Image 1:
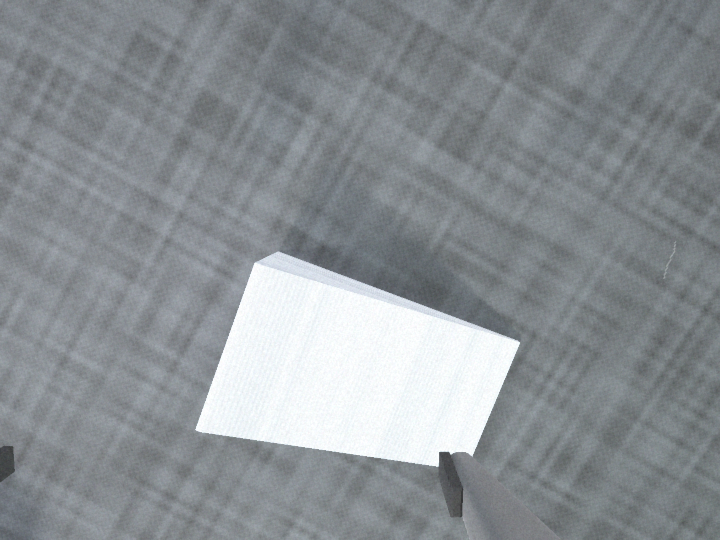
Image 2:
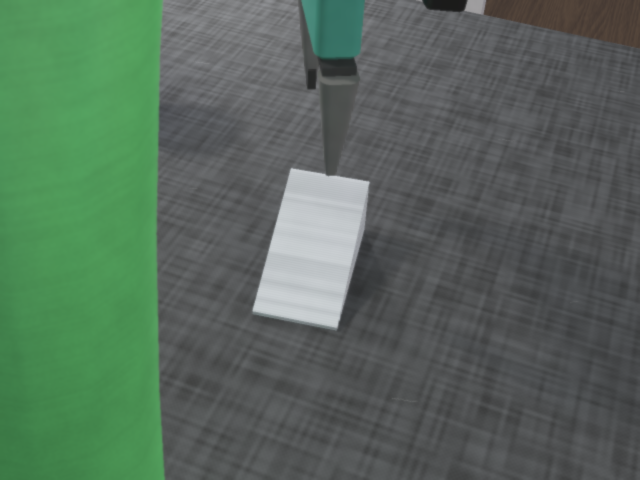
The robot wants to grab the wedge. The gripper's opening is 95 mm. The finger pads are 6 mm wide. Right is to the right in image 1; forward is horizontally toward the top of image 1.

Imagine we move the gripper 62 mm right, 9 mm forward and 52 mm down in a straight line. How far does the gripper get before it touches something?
All the way
